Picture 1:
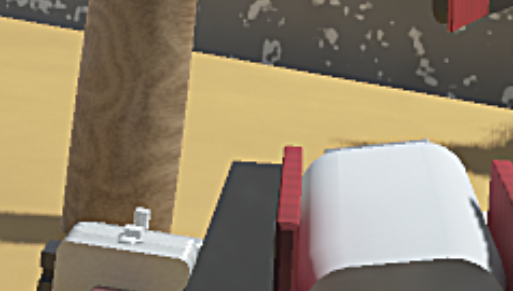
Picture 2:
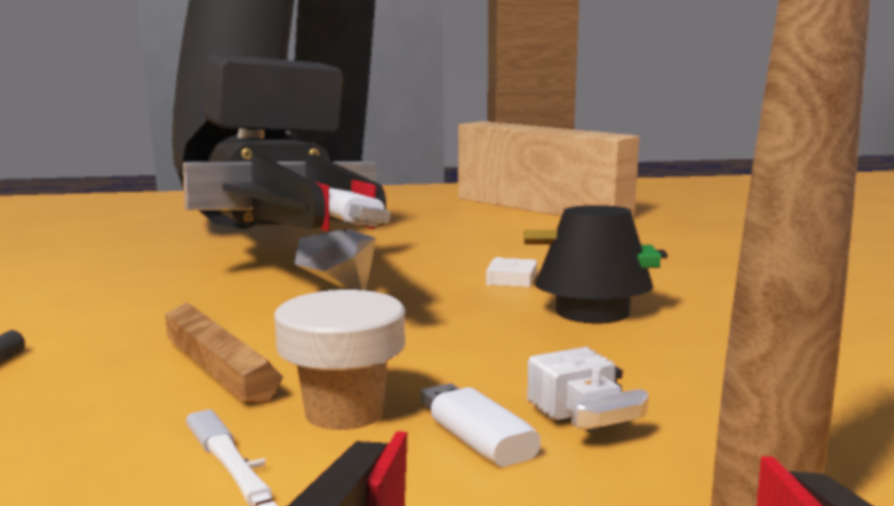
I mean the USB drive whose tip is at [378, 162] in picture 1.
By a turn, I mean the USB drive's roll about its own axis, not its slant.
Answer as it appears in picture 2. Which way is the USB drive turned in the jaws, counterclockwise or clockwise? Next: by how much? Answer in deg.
Clockwise, 10 deg
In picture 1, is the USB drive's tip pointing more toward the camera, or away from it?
Away
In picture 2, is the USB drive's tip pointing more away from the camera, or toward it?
Toward
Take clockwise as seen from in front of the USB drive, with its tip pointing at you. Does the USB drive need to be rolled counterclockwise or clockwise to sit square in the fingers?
Counterclockwise
